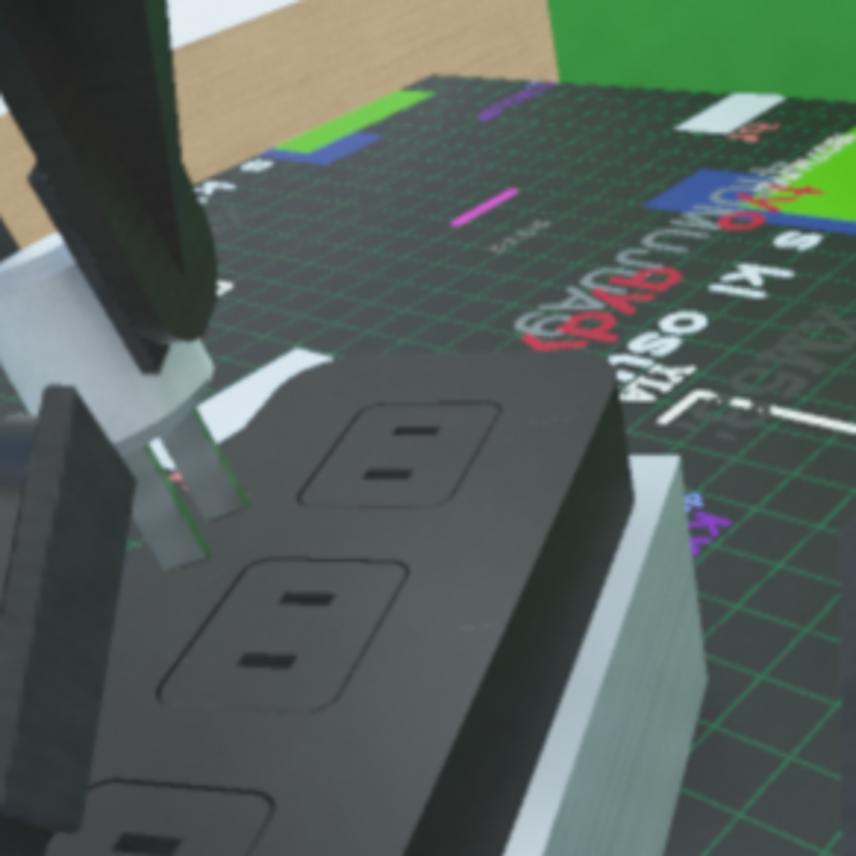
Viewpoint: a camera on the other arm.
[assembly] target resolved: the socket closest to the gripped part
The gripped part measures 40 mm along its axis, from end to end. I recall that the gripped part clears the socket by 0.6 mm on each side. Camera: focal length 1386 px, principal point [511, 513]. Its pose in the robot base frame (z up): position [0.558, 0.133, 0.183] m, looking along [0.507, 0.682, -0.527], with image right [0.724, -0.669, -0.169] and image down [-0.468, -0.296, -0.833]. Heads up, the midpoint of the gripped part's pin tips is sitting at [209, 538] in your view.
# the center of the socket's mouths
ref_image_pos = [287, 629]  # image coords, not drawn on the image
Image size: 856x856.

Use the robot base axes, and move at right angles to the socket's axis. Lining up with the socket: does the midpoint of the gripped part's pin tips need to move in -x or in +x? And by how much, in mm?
+x, 2.4 mm
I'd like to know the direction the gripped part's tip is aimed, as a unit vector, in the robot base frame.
[0.08, -0.25, -0.96]
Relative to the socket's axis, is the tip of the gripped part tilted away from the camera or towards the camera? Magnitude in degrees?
Towards, 12 deg
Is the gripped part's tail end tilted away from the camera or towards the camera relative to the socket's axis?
Away
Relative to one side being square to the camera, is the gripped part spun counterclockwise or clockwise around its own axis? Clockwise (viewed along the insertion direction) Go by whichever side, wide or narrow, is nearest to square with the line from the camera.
Clockwise
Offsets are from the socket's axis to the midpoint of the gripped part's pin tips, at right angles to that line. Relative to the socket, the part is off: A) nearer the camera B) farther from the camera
B
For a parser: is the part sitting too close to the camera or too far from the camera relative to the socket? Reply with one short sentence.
It is too far from the camera.
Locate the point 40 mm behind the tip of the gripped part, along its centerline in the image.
[45, 248]
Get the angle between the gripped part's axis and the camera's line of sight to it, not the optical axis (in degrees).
73 deg
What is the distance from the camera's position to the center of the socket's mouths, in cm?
17.9 cm
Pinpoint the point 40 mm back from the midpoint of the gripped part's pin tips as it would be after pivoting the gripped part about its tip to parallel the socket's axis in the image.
[106, 240]
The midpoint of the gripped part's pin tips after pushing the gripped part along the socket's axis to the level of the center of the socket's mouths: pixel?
[236, 615]
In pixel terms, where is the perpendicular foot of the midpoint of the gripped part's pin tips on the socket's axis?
[261, 550]
